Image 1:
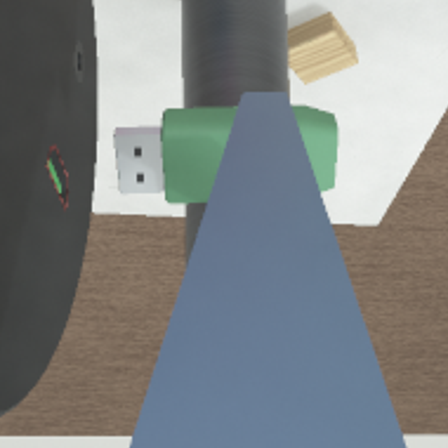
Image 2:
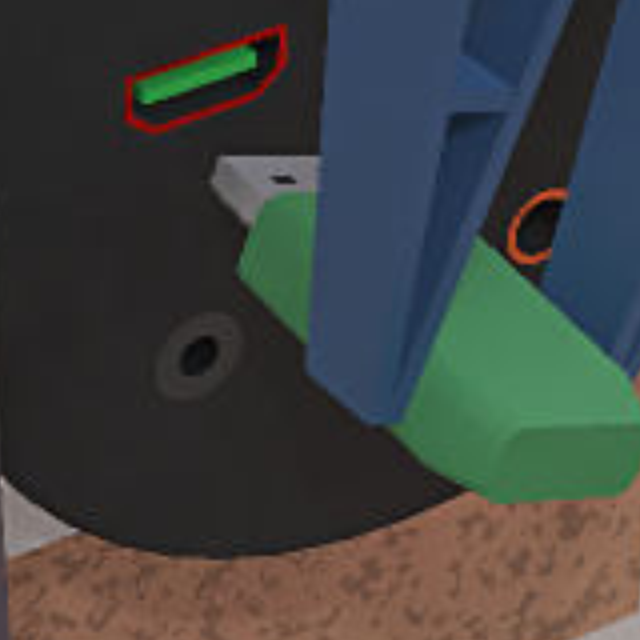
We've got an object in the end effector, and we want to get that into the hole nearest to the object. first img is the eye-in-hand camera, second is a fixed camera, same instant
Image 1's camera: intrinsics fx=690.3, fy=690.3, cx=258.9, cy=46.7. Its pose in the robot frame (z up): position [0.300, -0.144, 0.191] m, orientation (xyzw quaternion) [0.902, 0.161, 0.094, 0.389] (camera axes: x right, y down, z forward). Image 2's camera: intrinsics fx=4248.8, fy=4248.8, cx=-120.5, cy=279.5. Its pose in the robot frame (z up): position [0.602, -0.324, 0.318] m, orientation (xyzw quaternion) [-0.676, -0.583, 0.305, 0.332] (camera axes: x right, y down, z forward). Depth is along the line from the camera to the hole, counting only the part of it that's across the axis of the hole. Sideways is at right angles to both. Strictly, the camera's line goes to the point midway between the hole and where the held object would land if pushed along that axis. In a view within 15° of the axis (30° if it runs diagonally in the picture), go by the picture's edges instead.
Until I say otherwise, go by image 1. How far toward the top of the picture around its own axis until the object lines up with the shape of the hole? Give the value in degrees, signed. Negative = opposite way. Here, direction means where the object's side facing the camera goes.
-19

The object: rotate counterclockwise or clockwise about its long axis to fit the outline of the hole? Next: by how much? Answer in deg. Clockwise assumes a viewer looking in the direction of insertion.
19° counterclockwise

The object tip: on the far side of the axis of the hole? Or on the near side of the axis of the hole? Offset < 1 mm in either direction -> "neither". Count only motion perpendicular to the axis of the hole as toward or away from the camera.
Far side

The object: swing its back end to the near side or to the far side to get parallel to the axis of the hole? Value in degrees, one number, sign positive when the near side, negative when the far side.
2

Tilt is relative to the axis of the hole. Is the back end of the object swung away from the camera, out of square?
Yes
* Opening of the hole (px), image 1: [59, 175]
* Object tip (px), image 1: [117, 158]
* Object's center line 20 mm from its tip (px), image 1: [220, 155]
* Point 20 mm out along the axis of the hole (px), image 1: [163, 170]
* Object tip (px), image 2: [277, 176]
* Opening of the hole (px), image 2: [205, 83]
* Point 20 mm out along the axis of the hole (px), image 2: [340, 200]
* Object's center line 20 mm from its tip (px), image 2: [409, 305]
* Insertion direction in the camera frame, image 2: [-0.49, -0.51, 0.71]
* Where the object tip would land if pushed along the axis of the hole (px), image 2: [205, 114]
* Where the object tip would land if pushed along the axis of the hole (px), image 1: [61, 160]
